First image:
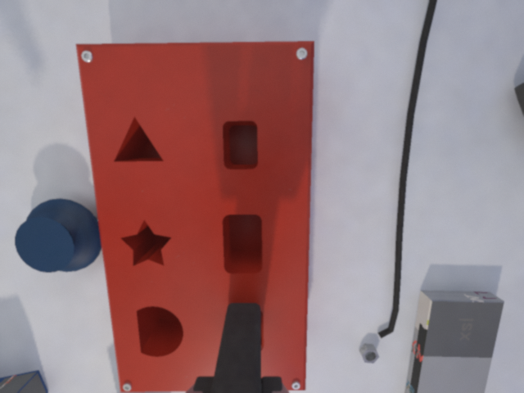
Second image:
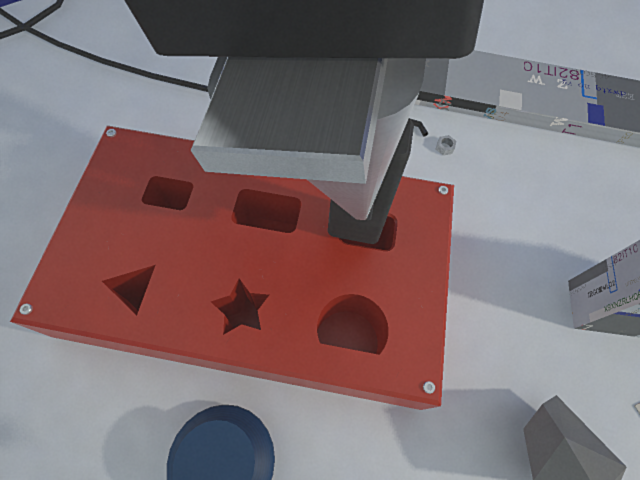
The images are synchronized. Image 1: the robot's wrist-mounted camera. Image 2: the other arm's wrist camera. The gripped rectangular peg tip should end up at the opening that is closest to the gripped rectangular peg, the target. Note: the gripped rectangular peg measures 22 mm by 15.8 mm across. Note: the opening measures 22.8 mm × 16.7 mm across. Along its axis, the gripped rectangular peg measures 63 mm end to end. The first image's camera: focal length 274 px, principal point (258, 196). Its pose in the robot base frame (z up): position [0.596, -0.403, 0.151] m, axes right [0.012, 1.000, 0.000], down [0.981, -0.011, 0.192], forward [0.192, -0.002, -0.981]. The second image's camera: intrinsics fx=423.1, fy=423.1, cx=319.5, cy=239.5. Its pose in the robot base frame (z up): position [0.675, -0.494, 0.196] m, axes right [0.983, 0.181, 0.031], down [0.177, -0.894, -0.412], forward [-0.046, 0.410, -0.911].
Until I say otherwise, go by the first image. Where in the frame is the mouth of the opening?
(244, 331)
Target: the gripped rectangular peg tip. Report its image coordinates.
(244, 322)
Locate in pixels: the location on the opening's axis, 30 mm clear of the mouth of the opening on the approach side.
(240, 383)
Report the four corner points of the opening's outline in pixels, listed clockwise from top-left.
(227, 310), (261, 310), (261, 351), (228, 351)
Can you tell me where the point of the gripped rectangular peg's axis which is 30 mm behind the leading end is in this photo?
(239, 372)
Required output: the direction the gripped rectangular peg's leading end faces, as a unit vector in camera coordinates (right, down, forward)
[0.00, -0.19, 0.98]
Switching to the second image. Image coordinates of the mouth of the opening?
(368, 228)
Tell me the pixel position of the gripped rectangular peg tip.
(354, 225)
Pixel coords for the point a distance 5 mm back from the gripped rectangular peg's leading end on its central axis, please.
(355, 219)
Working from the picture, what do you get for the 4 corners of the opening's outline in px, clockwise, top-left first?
(345, 207), (396, 216), (392, 250), (338, 241)
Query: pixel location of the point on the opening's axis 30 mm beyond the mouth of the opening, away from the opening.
(378, 193)
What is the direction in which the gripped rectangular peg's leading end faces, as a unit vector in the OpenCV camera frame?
[-0.03, 0.41, 0.91]
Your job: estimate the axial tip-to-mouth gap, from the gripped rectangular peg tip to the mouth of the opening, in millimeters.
1 mm
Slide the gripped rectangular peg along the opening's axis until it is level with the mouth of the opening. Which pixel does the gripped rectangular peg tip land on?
(354, 226)
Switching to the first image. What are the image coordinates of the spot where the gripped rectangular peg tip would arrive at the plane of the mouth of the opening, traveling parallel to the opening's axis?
(244, 320)
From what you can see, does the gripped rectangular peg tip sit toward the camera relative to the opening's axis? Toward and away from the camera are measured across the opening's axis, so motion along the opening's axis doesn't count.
yes
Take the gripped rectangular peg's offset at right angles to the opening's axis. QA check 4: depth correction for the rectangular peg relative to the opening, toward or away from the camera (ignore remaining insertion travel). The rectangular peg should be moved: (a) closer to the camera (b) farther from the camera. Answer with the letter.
b
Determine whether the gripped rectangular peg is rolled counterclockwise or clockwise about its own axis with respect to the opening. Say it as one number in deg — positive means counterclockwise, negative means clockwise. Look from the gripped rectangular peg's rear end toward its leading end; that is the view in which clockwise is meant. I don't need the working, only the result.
-1
